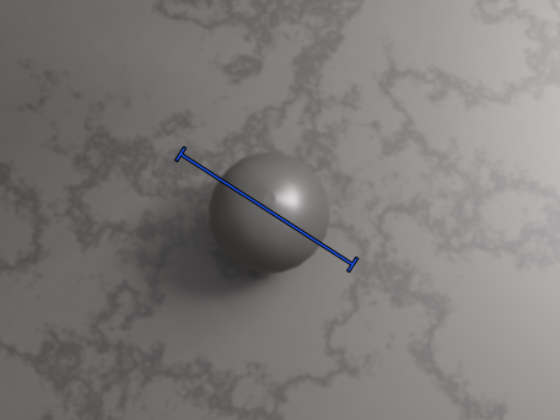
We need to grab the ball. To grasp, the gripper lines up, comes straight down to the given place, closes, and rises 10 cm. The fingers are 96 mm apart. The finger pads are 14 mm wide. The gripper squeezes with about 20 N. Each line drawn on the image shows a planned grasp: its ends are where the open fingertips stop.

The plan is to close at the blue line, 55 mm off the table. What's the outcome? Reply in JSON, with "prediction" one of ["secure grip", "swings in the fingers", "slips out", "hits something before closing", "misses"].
{"prediction": "slips out"}
